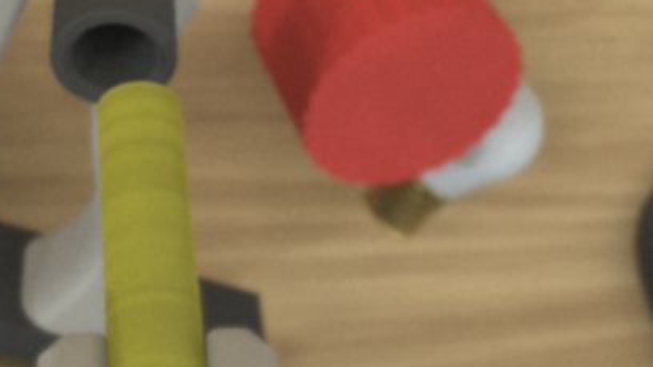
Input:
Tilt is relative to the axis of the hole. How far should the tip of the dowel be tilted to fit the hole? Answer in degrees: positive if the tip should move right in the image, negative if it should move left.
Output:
+2°
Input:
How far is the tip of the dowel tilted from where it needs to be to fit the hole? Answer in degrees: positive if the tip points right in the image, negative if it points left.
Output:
-2°
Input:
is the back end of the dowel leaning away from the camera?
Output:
yes
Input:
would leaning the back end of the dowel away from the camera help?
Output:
no
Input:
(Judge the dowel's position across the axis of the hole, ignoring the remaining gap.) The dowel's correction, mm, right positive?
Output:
-2.3 mm
